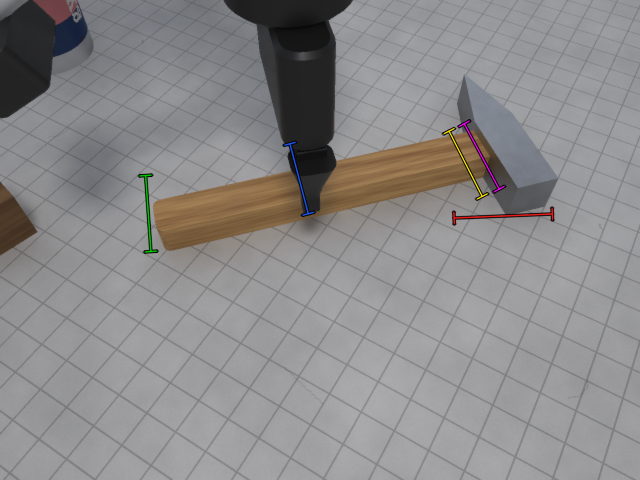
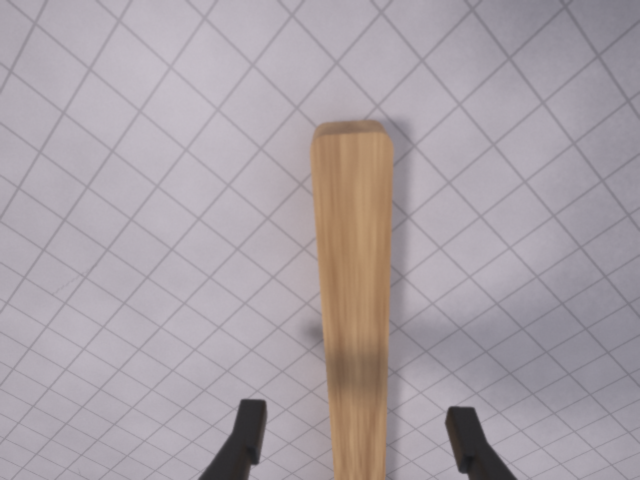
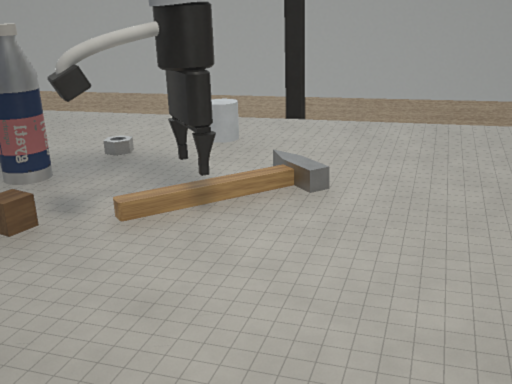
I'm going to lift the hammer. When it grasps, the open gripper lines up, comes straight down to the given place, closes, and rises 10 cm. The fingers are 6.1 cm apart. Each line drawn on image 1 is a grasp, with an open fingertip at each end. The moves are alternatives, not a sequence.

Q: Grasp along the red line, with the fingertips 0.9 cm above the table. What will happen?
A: The fingers miss it, and close on air.

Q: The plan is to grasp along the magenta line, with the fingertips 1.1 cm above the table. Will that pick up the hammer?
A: No.

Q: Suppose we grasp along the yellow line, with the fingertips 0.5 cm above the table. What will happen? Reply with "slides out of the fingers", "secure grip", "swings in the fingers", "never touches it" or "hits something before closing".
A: secure grip
